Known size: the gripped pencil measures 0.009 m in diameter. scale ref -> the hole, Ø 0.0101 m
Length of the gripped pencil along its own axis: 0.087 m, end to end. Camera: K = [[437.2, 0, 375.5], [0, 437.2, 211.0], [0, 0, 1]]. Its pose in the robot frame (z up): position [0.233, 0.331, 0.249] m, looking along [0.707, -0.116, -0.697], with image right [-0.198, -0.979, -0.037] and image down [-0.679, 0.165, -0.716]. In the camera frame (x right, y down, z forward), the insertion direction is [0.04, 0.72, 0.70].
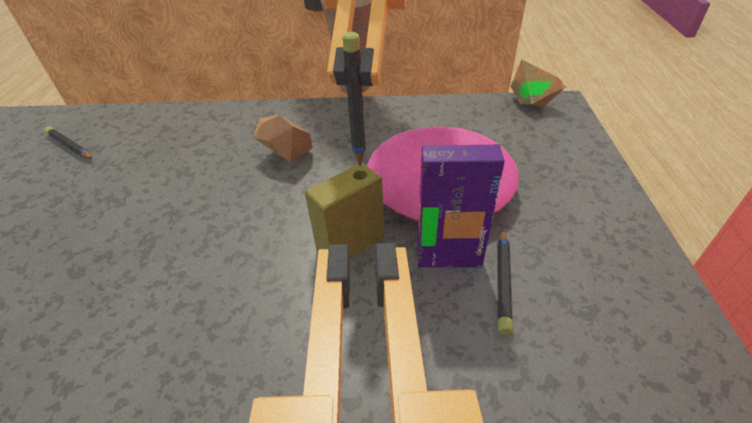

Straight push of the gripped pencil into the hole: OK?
No. Tilt the gripped pencil's back end 2° toward the camera, pivoting on its bottom. Shift the gripped pencil 2.6 mm toward the camera. Then slide it straight in.

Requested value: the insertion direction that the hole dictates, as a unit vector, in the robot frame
[0.00, 0.00, -1.00]

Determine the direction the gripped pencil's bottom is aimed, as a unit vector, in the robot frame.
[-0.03, 0.01, -1.00]

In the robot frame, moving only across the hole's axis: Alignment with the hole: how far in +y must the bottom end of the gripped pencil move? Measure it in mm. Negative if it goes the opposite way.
+0.7

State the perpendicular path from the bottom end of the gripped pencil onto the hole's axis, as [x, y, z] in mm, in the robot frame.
[-2.5, 0.7, 0.0]

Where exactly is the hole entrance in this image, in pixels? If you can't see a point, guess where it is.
(360, 175)

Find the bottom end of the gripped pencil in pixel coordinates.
(360, 166)

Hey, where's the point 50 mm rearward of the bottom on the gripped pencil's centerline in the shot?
(355, 97)

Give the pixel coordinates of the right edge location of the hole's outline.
(367, 174)

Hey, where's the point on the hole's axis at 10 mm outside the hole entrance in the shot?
(359, 163)

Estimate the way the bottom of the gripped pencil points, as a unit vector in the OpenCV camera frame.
[0.04, 0.74, 0.67]

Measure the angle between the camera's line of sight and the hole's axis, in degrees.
51°

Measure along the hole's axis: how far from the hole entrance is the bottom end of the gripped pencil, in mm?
5.5 mm

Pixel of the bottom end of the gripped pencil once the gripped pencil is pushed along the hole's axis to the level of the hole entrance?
(360, 172)

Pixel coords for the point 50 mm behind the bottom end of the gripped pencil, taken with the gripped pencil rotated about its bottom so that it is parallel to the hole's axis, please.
(354, 99)

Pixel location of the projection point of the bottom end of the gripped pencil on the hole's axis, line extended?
(359, 168)
